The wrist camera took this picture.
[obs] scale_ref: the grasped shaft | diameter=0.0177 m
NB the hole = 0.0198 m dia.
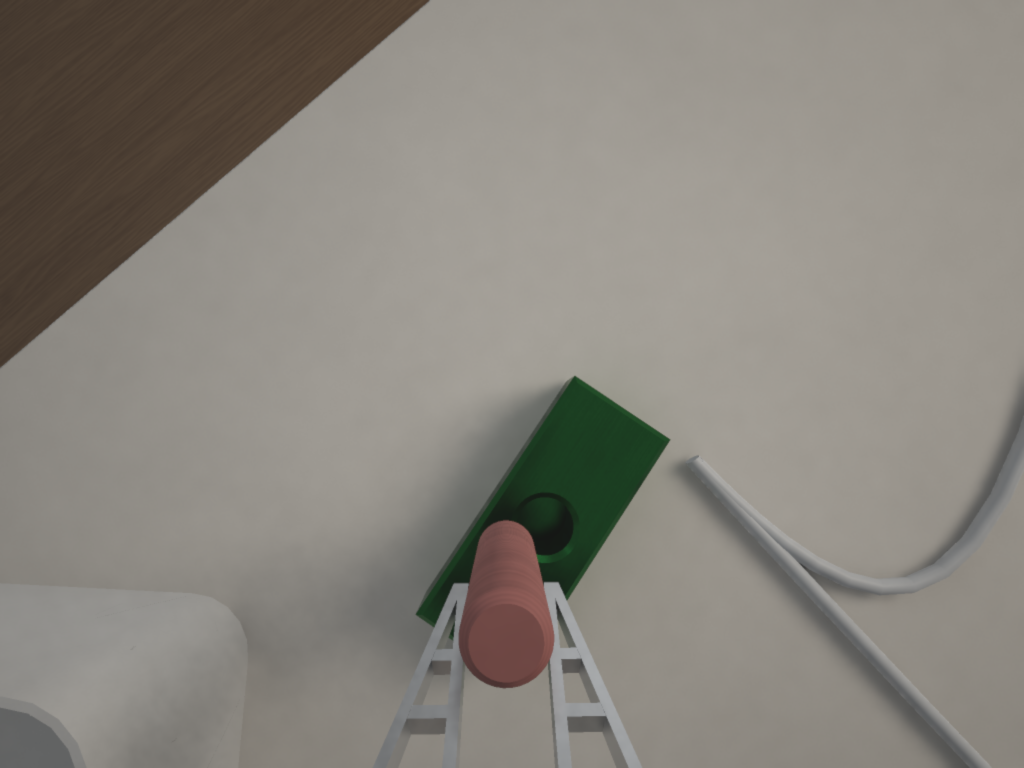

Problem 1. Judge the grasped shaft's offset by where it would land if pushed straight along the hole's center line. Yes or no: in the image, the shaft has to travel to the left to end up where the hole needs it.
No
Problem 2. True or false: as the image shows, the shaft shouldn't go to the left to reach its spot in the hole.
True
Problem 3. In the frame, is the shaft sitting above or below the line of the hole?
Below
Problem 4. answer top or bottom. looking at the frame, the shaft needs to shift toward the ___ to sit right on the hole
top
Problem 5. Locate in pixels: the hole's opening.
(545, 527)
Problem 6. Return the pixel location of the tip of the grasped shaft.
(505, 547)
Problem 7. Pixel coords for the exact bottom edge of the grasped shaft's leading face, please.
(505, 569)
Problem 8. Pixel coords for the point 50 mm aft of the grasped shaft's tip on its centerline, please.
(506, 603)
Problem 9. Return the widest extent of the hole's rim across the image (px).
59 px
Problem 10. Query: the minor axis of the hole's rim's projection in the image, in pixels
57 px
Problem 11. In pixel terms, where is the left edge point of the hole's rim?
(516, 527)
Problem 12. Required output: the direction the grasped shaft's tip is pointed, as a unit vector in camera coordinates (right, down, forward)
[-0.01, 0.08, 1.00]
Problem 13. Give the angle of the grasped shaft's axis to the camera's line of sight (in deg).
13 degrees
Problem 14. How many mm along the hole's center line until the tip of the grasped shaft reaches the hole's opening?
Unclear from nearly end-on: about 10 to 29 mm. A look from the side would help.
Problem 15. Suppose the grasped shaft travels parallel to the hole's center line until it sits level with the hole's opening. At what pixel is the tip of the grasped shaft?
(505, 539)
